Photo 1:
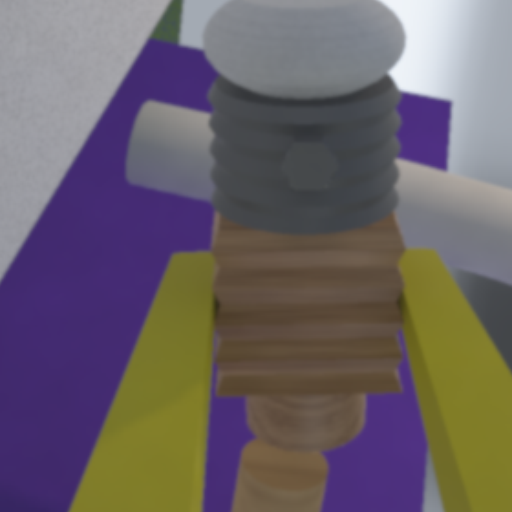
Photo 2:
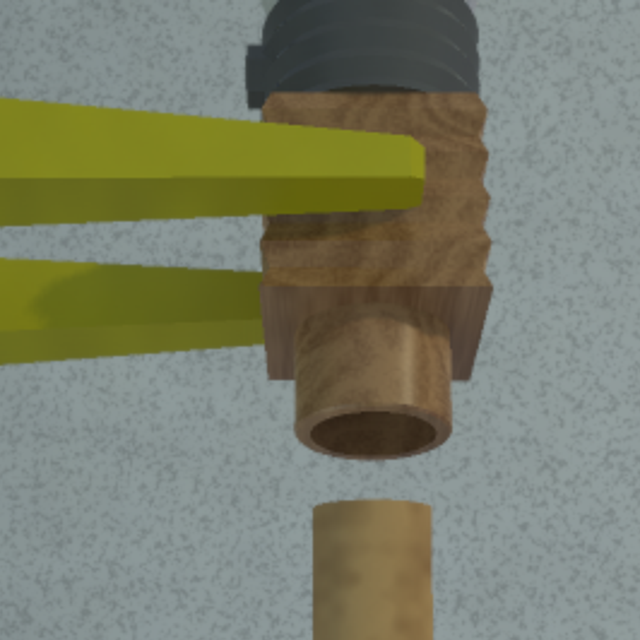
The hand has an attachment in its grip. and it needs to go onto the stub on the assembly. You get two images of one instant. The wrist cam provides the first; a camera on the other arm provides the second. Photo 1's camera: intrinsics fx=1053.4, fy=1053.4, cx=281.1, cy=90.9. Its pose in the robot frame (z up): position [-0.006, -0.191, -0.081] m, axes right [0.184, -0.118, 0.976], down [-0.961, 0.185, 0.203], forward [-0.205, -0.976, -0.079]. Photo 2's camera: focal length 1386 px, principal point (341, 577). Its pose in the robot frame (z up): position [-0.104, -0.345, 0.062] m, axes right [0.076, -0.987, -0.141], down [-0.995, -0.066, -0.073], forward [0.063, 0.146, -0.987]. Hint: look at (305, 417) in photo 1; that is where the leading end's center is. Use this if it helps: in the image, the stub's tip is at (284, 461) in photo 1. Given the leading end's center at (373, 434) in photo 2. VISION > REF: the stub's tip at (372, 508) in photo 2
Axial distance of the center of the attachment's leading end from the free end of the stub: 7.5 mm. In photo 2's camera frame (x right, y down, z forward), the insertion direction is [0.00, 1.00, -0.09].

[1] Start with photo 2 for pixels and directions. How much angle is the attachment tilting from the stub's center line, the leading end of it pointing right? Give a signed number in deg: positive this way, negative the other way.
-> 0

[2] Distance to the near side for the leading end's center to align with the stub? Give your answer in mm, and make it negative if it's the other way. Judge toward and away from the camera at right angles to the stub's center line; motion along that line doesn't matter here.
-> -1.8

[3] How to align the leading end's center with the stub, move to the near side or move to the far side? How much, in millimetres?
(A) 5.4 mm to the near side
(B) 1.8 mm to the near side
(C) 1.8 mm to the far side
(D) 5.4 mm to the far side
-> C

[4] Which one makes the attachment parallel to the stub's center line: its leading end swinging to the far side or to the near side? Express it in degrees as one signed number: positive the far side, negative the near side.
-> +10

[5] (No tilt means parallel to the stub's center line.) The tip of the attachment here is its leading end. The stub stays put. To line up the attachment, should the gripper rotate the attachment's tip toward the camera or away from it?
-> Rotate the tip 10° away from the camera.
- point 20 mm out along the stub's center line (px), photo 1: (308, 336)
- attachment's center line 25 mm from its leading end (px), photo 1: (305, 253)
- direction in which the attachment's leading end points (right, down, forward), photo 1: [0.01, 0.96, 0.29]
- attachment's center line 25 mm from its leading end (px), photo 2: (371, 218)
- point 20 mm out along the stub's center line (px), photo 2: (372, 321)
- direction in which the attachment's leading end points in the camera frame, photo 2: [0.00, 0.97, -0.26]
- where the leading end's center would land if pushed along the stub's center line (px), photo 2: (373, 505)
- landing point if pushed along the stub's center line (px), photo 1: (297, 463)
